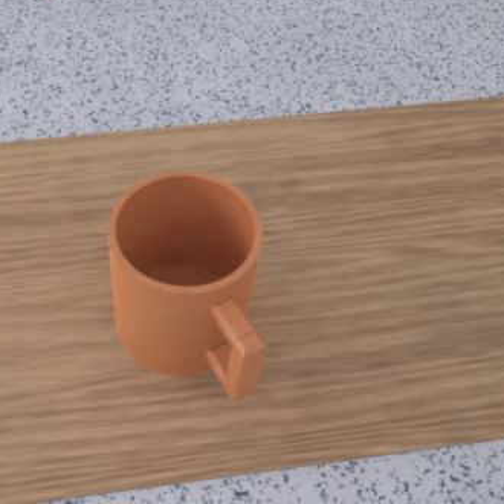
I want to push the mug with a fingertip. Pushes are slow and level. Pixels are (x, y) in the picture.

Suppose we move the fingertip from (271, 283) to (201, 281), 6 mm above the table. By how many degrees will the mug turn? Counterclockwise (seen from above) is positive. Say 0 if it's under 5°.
34
